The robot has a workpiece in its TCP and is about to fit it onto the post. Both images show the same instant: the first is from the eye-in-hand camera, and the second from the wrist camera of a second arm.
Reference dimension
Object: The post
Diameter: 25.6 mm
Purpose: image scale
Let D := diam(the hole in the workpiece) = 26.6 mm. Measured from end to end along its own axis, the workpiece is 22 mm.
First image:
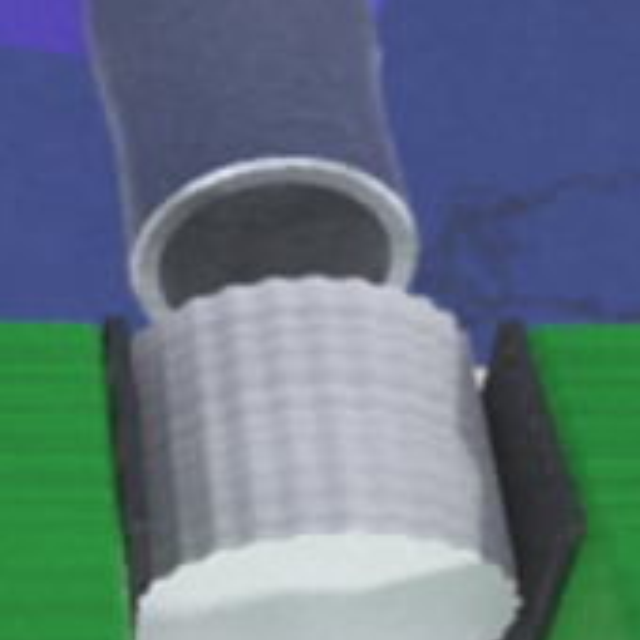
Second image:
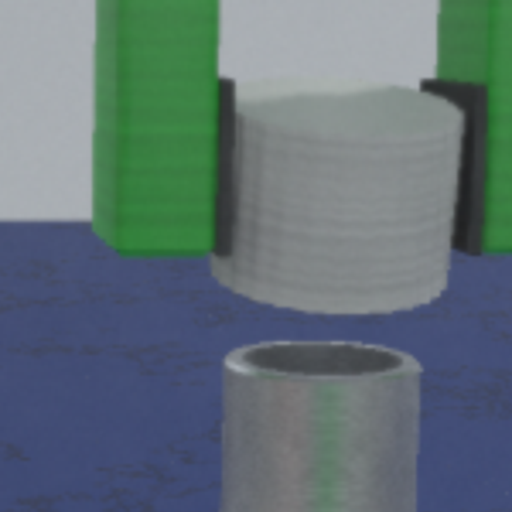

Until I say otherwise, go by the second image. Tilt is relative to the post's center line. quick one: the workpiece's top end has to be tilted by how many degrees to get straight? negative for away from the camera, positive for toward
-10°
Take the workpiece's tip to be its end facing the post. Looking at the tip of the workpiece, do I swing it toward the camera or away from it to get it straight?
Toward
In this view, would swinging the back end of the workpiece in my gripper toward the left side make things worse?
No
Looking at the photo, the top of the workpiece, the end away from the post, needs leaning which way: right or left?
left
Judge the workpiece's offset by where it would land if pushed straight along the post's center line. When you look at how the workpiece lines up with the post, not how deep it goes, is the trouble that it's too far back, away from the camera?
No
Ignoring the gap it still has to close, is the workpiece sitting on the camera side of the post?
Yes
